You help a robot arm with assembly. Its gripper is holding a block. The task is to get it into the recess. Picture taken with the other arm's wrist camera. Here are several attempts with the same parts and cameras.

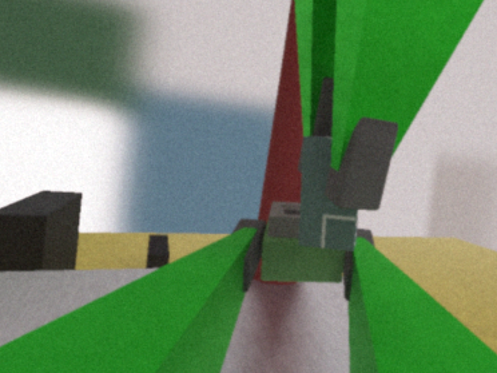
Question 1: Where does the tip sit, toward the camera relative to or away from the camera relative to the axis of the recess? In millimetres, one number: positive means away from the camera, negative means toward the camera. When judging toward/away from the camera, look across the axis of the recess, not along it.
-31.4

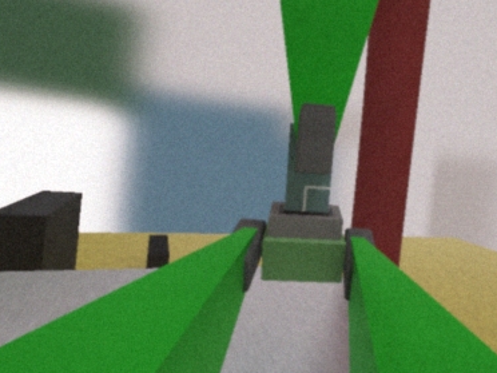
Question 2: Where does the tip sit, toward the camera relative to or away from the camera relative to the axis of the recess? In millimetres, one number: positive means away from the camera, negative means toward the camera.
0.0

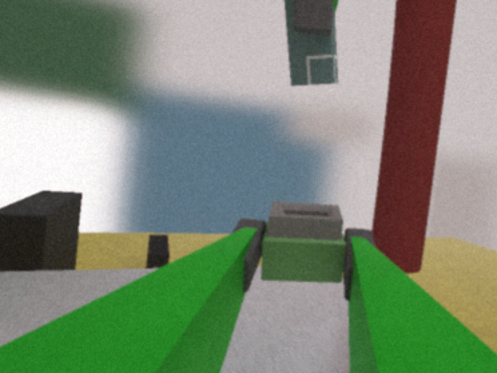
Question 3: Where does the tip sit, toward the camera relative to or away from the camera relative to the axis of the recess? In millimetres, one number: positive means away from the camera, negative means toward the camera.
4.9

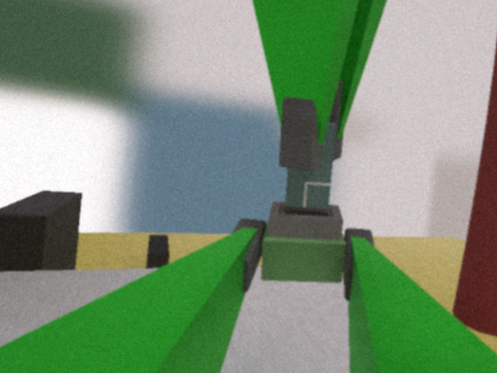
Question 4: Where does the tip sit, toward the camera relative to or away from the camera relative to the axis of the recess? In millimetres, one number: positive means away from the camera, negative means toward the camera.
0.0

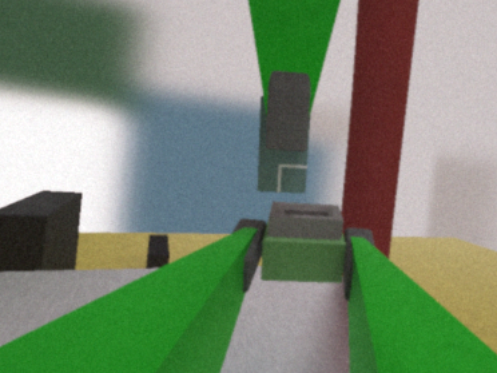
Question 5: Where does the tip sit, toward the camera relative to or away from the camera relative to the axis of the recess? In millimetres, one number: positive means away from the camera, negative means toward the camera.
-8.6
